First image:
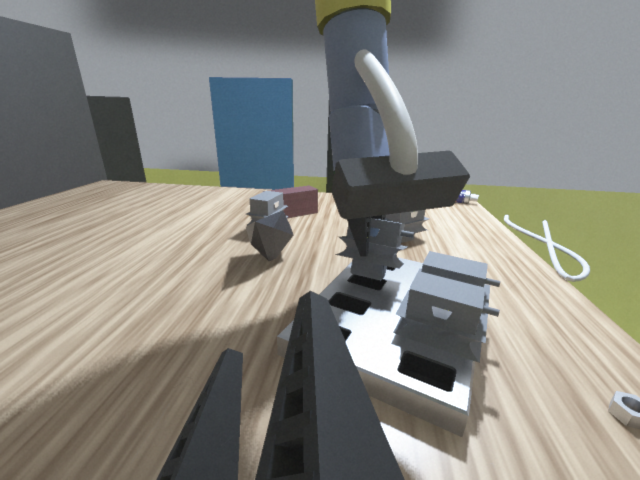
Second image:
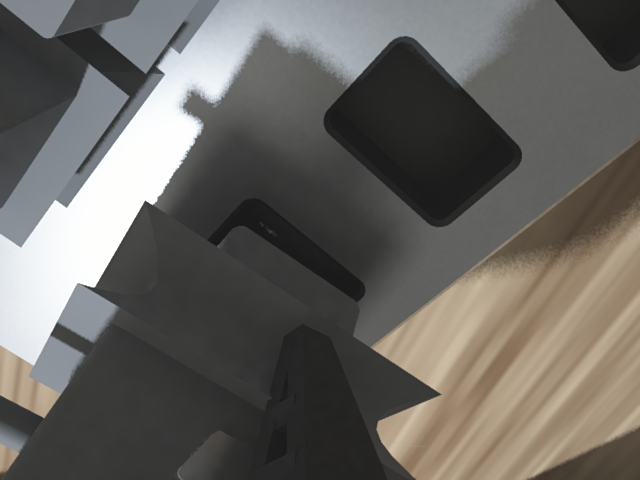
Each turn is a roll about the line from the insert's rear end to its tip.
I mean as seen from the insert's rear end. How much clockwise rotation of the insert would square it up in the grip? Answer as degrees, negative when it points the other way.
5
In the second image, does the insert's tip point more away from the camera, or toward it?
away
